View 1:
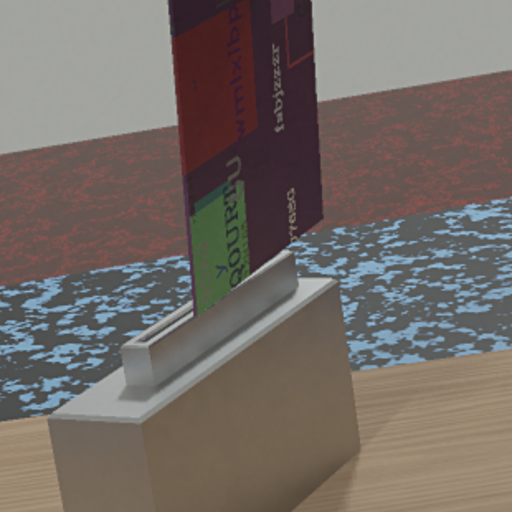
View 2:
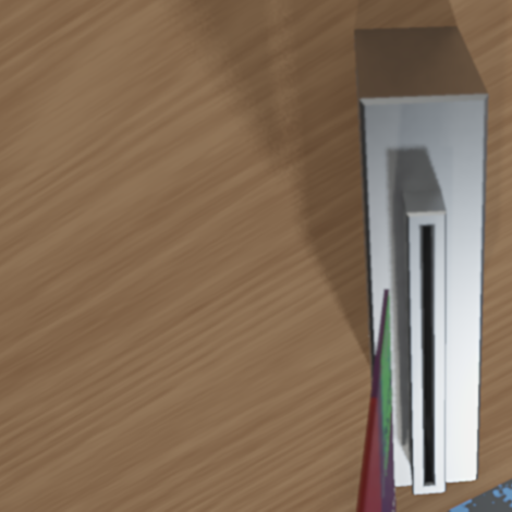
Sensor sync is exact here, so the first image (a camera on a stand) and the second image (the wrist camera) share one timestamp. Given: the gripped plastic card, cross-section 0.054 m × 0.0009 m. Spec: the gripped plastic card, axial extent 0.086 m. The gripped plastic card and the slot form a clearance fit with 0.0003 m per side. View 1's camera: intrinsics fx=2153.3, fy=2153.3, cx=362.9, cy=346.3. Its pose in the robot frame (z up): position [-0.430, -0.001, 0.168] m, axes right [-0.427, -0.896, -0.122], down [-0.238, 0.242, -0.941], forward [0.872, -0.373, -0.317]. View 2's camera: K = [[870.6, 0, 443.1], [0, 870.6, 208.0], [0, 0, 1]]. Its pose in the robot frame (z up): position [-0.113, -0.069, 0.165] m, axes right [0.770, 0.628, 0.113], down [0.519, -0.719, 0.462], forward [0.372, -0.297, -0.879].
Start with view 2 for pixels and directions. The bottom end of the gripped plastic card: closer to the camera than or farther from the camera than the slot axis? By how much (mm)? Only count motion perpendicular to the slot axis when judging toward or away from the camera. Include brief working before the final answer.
View 2: leading end at (391, 424), slot at (428, 366)
View 1: leading end at (261, 265), slot at (211, 295)
Let g be the gap along the axis, d the offset away from view 2's camera, and s the offset to the right in view 2
s ≈ -7.5 mm
In view 2 it looks 8.7 mm out along the axis: 0.62 g + 0.78 d + 0.03 s = 8.7
In view 1 it looks 4.3 mm out along the axis: 0.96 g + 0.25 d + 0.13 s = 4.3
Solving: g = 3.2 mm, d = 8.9 mm
Final answer: 8.9 mm farther

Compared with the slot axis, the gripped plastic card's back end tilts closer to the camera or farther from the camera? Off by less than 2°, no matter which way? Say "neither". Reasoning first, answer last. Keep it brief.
If it were straight, the gripped plastic card would be seen about 42° from end-on
It's seen about 39° from end-on
Its back end leans 42 - 39 = 3° closer to the camera, so its leading end points farther from the camera
Final answer: Closer
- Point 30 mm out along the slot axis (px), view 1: (189, 147)
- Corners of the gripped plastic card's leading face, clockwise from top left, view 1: (197, 313), (316, 221), (320, 221), (201, 314)
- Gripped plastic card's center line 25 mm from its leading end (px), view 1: (253, 145)
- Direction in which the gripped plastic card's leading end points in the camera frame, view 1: [0.04, 0.91, 0.41]
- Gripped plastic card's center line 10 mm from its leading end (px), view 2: (387, 464)
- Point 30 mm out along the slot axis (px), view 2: (449, 499)
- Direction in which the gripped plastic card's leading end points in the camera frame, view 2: [0.00, -0.42, 0.91]
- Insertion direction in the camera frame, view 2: [-0.11, -0.46, 0.88]
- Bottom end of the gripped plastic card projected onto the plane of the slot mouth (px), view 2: (389, 412)
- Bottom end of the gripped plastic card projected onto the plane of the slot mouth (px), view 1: (264, 281)

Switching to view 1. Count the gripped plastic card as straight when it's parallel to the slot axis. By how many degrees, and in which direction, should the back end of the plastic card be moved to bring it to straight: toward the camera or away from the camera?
6°, away from the camera

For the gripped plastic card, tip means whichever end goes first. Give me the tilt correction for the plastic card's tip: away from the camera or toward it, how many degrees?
Toward the camera, 6°
